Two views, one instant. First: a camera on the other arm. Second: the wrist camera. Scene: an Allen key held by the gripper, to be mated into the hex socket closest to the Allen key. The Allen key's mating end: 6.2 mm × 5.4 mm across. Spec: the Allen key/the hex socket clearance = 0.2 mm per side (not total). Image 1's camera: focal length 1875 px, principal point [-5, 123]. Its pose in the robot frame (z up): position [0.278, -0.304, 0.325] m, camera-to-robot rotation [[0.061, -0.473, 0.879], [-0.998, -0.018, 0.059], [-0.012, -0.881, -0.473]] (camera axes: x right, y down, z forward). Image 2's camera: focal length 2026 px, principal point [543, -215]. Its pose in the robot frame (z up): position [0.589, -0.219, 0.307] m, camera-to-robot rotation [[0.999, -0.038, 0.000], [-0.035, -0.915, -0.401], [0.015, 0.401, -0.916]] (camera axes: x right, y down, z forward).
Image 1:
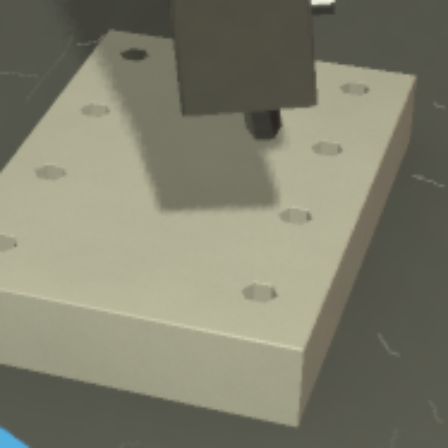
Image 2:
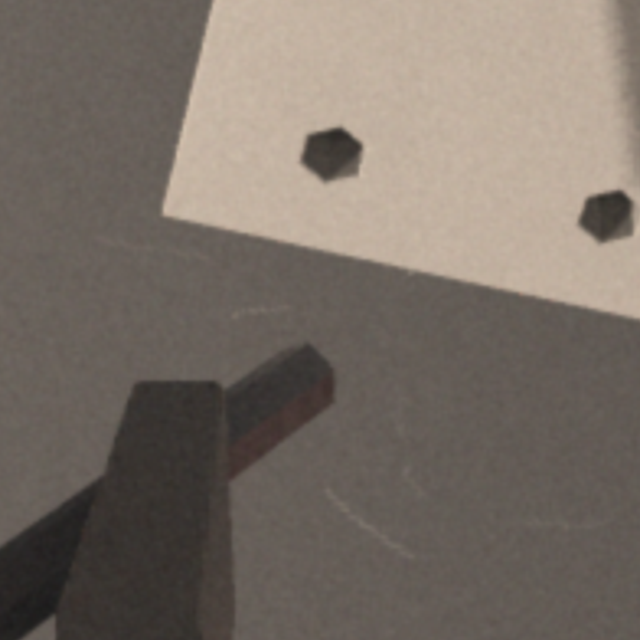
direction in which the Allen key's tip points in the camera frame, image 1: [0.21, 0.49, 0.85]
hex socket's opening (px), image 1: [259, 292]
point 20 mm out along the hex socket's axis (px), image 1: [265, 197]
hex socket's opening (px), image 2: [333, 155]
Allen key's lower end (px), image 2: [311, 374]
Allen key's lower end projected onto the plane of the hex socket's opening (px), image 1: [254, 289]

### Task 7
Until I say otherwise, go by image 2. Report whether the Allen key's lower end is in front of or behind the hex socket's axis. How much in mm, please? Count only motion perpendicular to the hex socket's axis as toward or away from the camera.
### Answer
1.1 mm in front

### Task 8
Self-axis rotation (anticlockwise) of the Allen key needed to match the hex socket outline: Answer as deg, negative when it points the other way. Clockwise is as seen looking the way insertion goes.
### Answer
-16
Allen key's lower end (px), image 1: [264, 127]
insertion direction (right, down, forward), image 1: [0.01, 0.88, 0.47]
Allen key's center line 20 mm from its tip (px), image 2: [149, 491]
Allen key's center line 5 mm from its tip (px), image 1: [261, 113]
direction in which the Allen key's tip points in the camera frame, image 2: [0.52, -0.20, 0.83]

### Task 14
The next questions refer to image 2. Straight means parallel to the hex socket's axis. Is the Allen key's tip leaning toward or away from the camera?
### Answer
It's leaning away from the camera.

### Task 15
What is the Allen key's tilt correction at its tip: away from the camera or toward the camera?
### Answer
The tip needs 4° toward the camera.
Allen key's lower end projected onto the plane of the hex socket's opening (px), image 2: [341, 147]
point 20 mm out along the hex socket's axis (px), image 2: [316, 282]
